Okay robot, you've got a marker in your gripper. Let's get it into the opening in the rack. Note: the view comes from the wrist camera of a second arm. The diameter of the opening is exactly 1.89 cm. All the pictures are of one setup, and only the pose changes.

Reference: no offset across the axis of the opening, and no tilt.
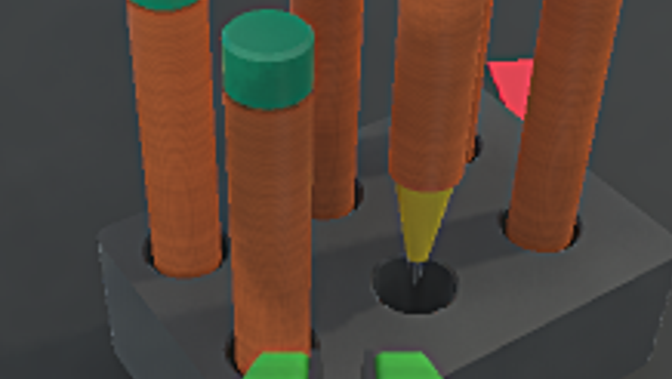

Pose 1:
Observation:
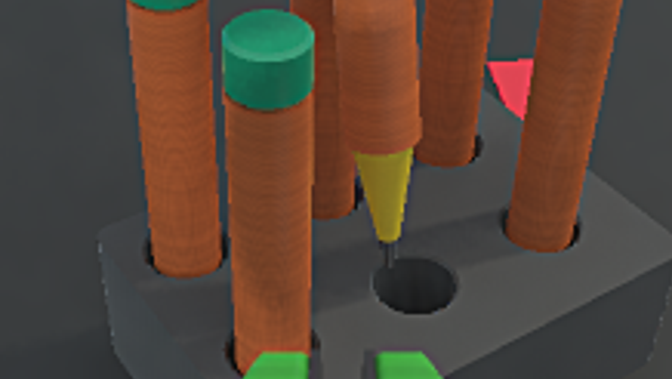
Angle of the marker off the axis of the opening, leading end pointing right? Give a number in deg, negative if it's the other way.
7

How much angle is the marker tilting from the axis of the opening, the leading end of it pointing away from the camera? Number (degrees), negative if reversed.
-7

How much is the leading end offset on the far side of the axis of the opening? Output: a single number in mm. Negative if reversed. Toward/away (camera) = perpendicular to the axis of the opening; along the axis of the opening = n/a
-3.5
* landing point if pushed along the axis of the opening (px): [388, 291]

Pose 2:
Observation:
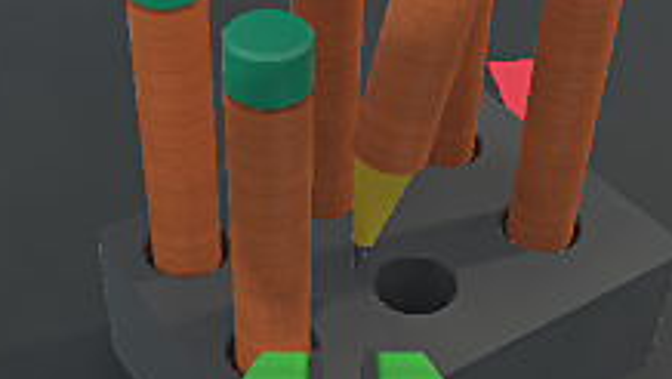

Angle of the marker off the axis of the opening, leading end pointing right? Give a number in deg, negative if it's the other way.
-10

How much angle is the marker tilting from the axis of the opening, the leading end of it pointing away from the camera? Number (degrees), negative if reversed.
-1

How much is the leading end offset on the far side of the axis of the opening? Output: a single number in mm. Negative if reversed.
-5.2
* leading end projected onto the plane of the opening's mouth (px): [353, 293]
